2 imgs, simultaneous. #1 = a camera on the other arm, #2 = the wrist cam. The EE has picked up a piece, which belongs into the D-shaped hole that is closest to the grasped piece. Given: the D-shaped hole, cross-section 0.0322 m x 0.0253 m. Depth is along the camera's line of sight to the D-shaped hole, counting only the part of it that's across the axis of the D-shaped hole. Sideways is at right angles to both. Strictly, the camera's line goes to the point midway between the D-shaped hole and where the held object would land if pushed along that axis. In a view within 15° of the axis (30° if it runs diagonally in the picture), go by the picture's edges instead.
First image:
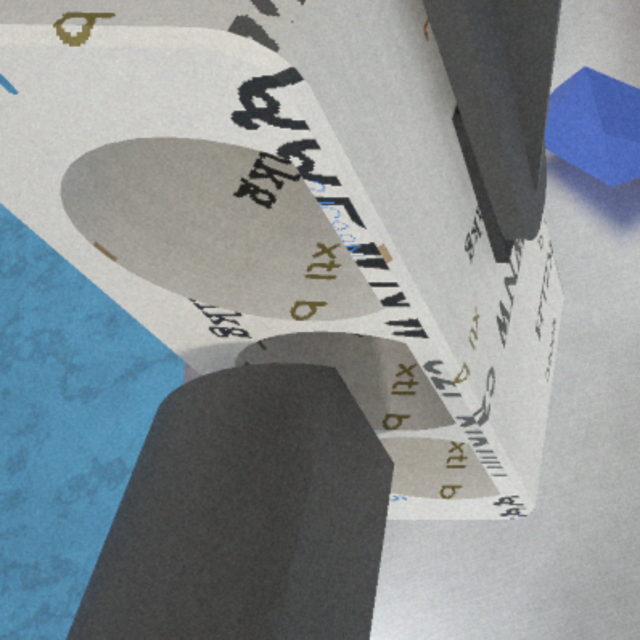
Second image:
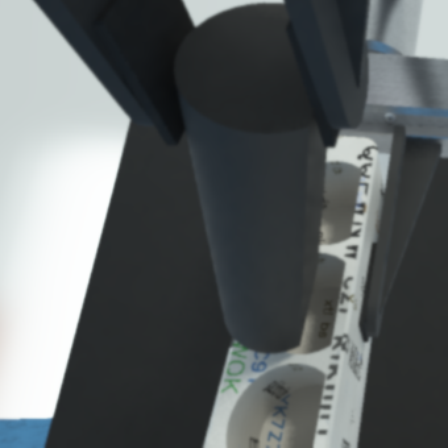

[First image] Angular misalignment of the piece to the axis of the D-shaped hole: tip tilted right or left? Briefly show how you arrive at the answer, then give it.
Tip at (296, 430)
20 mm back along its center line: (257, 590)
If it were straight, that would be at (237, 598)
The difference has a component of 17.2 px right
At about 9.64 px/mm, that's 17.2 / 9.64 = 1.8 mm
Its tail end leans asin(1.8 / 20) = 5° that way, so its tip points left
=> Left

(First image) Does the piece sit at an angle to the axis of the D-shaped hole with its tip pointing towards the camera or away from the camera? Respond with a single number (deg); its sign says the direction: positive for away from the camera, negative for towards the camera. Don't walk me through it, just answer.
+10

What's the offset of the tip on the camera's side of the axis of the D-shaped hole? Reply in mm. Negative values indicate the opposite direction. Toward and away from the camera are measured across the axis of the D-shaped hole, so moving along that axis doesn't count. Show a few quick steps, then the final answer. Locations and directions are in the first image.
The first image: tip at (296, 430), D-shaped hole at (365, 387)
The second image: tip at (279, 300), D-shaped hole at (310, 301)
Let g be the gap along the axis, d the offset away from the first image's camera, and s the offset to the right in the first image
s ≈ -6.6 mm
In the first image it looks 6.8 mm out along the axis: 0.93 g + 0.37 d + 0.01 s = 6.8
In the second image it looks -7.3 mm across the axis (right is positive): -0.91 d + 0.41 s = -7.3
Solving: g = 5.4 mm, d = 5.0 mm
=> -5.0

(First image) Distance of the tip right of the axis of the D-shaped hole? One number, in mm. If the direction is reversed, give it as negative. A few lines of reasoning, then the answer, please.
Tip at (296, 430), D-shaped hole at (365, 387)
Gap along the axis ≈ 5.4 mm
Pushed straight in, it lands at (309, 392)
Its miss has a component of 52.1 px left
Scale that way ≈ 7.89 px/mm
Offset = 52.1 / 7.89 = 6.6 mm
=> -6.6
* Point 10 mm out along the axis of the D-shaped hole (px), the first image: (343, 460)
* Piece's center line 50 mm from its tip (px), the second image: (277, 226)
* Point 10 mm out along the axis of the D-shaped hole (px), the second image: (304, 292)
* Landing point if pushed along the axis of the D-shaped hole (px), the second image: (283, 305)
